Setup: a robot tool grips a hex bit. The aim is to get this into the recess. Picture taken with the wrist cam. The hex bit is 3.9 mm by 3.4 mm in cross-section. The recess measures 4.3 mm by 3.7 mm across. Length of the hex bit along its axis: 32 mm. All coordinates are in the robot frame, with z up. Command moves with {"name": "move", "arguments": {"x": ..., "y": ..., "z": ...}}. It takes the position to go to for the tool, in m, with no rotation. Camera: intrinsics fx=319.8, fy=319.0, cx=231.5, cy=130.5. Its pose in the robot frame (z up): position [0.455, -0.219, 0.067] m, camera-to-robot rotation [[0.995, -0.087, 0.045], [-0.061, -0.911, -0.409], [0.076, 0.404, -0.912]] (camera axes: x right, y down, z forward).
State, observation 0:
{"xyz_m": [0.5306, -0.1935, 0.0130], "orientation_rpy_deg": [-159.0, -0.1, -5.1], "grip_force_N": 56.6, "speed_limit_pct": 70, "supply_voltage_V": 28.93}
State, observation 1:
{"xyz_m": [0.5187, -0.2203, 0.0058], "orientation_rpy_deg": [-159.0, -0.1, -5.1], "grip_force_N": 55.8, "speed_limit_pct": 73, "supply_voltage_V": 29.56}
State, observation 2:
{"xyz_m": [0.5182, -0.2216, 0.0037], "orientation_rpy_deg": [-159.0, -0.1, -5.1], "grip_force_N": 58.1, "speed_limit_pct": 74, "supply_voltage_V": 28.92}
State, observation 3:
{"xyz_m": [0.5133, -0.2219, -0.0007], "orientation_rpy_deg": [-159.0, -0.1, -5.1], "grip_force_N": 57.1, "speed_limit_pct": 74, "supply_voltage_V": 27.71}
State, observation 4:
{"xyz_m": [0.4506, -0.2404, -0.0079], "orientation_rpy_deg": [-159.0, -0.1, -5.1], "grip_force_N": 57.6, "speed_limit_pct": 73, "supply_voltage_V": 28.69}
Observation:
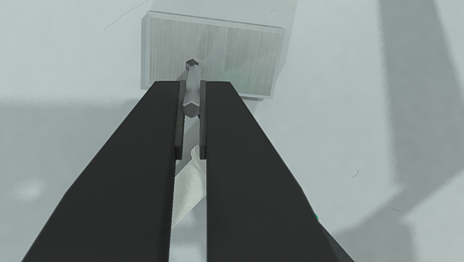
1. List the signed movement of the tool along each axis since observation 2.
[-0.0676, -0.0188, -0.0116]
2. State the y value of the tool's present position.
-0.2404
